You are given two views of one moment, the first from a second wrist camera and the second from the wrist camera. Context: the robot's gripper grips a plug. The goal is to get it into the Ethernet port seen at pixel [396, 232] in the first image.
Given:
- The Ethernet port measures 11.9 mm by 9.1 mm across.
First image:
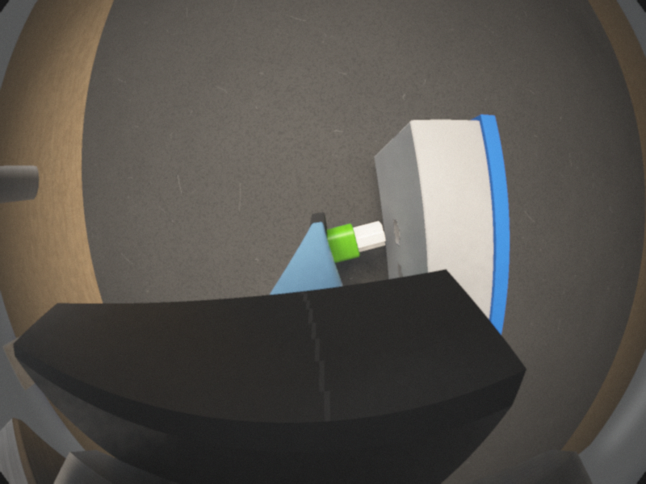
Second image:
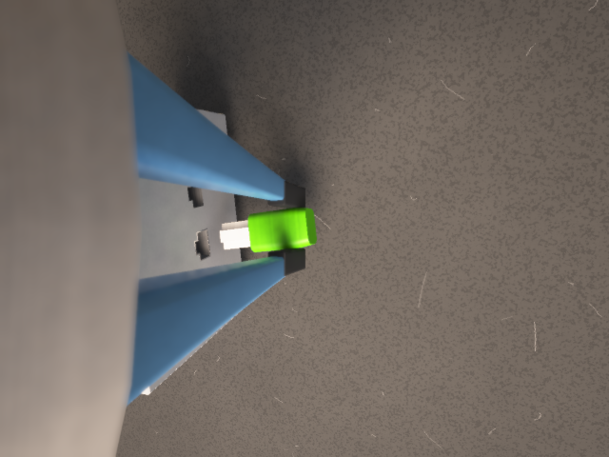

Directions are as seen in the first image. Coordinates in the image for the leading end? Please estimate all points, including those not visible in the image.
(382, 232)

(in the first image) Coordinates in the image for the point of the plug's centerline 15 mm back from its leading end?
(355, 239)

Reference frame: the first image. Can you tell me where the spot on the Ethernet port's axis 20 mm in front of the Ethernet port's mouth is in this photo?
(357, 237)

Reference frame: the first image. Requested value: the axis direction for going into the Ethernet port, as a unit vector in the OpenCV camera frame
[0.99, -0.14, -0.06]

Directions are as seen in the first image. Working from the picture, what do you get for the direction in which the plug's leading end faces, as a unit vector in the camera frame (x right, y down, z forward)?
[0.97, -0.25, -0.07]

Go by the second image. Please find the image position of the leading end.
(226, 236)

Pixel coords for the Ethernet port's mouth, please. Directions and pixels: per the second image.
(203, 244)

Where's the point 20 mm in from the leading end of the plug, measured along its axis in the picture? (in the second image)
(265, 231)

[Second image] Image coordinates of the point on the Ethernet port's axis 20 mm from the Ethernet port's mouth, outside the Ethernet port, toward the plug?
(244, 245)

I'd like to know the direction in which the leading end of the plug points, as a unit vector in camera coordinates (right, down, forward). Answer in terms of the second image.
[-0.93, 0.11, 0.34]

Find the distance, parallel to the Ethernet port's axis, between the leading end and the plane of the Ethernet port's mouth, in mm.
5 mm

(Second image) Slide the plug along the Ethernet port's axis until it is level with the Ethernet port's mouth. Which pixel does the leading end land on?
(217, 236)

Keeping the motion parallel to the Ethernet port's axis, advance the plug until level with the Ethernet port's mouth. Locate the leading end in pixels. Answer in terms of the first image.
(391, 231)

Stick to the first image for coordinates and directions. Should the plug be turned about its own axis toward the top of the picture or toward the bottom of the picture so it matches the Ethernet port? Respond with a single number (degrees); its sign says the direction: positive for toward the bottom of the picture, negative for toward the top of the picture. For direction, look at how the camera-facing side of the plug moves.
-12

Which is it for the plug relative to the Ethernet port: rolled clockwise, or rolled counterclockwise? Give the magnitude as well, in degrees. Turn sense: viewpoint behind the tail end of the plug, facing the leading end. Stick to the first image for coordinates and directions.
12° clockwise

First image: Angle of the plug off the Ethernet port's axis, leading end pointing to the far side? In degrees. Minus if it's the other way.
-1

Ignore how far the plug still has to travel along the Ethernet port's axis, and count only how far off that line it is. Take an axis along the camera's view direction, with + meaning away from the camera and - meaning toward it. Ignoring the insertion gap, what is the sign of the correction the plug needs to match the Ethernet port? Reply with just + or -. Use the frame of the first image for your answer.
-

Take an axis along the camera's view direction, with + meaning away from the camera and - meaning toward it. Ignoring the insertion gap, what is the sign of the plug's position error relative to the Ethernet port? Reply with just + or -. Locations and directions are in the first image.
+

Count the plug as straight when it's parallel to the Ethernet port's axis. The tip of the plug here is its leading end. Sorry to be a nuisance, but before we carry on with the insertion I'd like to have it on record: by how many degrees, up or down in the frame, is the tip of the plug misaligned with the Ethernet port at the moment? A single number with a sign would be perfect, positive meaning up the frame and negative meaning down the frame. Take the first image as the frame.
+6°

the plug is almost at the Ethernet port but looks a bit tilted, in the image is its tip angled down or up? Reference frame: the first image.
its tip is angled up.

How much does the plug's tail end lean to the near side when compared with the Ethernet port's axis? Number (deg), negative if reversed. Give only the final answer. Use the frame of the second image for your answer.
2
